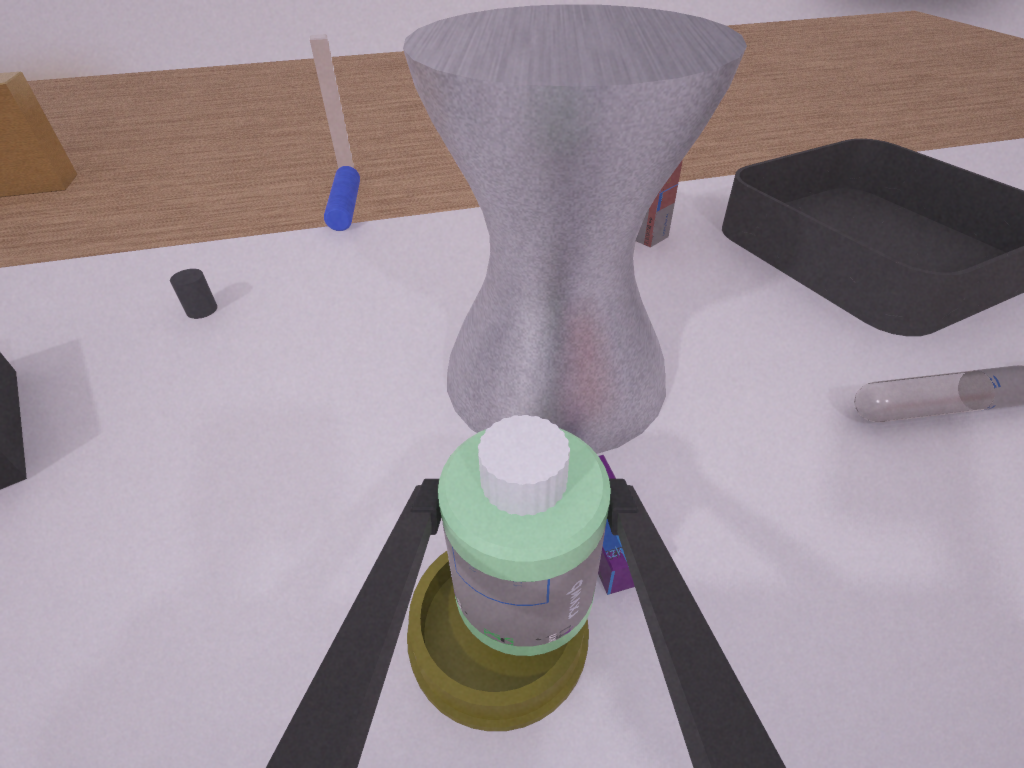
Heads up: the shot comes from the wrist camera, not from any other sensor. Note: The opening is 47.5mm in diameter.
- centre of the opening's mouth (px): (496, 610)
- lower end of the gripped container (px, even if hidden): (524, 588)
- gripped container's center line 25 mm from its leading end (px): (524, 545)
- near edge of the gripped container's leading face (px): (527, 651)
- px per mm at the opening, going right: 3.2
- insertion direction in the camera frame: [0.02, 0.73, 0.68]
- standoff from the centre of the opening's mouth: 1.6 mm
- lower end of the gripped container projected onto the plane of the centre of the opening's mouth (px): (524, 590)
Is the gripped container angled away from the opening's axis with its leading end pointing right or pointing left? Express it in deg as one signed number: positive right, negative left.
0
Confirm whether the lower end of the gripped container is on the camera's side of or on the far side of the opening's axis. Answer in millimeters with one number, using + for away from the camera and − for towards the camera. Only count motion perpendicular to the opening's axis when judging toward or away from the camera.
6.1
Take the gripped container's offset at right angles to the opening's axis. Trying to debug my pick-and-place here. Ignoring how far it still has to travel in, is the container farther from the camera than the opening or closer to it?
Farther
